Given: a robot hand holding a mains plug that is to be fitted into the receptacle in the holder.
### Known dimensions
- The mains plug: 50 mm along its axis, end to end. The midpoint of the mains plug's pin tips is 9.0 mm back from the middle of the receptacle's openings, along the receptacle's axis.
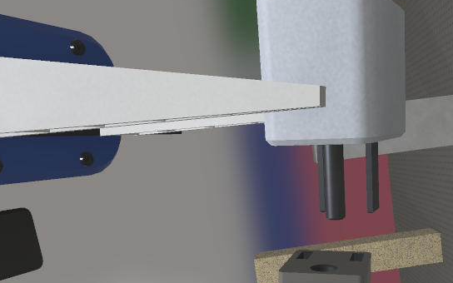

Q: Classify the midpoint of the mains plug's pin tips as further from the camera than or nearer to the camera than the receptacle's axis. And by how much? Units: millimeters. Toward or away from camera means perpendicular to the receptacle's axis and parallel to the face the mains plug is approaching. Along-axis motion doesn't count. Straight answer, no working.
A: Further, 12.2 mm
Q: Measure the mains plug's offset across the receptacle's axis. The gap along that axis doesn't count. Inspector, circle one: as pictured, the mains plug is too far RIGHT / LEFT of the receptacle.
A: Right
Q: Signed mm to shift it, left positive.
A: 3.7 mm
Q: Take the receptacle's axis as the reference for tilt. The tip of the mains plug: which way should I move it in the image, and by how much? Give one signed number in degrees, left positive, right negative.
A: 2°
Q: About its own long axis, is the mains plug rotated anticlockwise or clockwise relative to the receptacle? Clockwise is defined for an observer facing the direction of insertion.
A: Clockwise
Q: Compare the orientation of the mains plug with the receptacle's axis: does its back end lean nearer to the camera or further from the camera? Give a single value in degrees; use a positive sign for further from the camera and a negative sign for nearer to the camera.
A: -1
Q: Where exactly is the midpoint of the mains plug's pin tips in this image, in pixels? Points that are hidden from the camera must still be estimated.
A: [343, 214]
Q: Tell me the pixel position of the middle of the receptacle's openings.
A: [327, 261]
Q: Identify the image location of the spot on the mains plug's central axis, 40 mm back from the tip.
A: [337, 46]
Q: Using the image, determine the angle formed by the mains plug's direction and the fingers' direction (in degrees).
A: 87°
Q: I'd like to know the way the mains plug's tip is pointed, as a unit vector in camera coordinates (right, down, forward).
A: [0.04, 0.98, 0.22]
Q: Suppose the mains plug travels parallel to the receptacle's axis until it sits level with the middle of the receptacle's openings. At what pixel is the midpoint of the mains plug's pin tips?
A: [343, 249]
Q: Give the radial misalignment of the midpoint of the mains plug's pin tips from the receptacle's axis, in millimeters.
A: 12.8 mm
